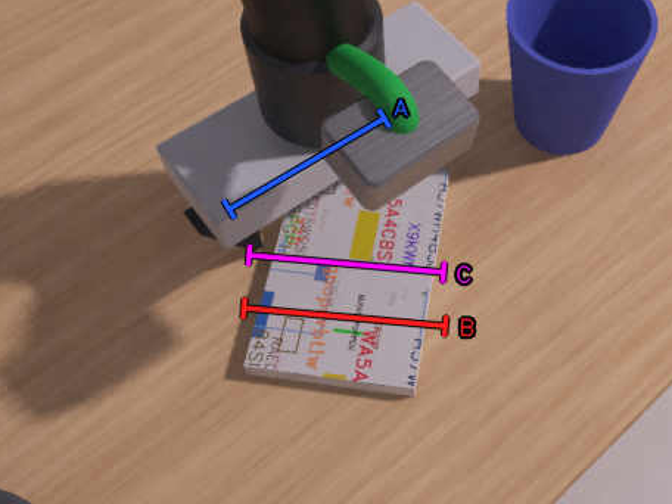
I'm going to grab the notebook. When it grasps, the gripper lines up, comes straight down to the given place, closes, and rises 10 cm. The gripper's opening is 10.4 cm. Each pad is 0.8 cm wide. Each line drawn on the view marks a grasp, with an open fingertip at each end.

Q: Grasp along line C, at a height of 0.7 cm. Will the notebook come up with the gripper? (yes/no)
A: yes
